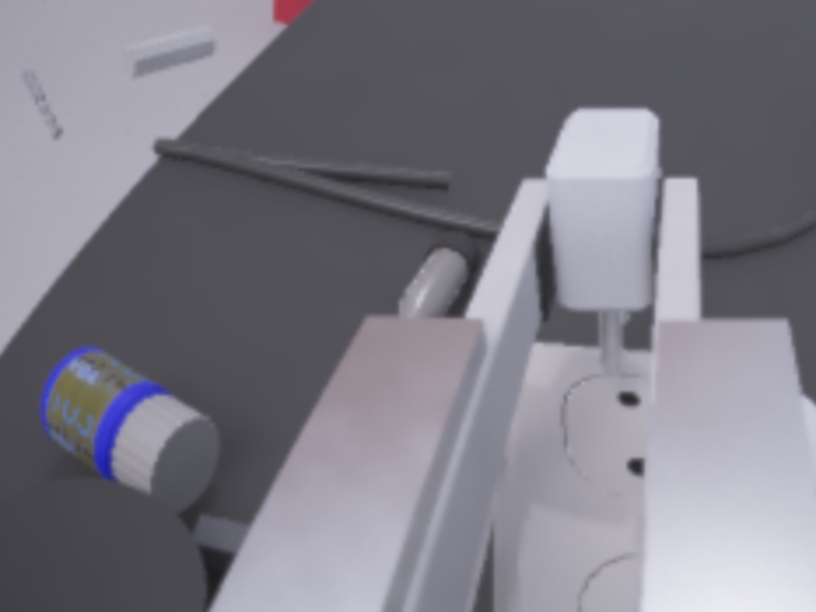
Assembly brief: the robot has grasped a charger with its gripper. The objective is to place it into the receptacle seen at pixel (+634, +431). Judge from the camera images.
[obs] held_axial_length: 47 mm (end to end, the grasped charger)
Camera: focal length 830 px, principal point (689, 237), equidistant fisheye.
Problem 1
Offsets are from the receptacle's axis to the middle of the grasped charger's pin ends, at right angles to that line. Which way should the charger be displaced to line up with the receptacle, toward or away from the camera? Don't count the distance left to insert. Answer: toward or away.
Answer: toward
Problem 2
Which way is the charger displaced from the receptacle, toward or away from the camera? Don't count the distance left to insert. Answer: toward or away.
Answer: away
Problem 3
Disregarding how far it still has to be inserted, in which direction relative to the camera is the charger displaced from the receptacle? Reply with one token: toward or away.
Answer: away
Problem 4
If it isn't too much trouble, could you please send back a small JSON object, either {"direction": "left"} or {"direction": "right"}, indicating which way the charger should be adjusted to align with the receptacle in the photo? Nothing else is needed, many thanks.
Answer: {"direction": "right"}
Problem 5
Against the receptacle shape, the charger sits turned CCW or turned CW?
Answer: CW
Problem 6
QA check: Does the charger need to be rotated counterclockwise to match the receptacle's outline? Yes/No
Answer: Yes
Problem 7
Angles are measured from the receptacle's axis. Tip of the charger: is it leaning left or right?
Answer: Right.
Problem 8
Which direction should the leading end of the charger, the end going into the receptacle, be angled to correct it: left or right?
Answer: left
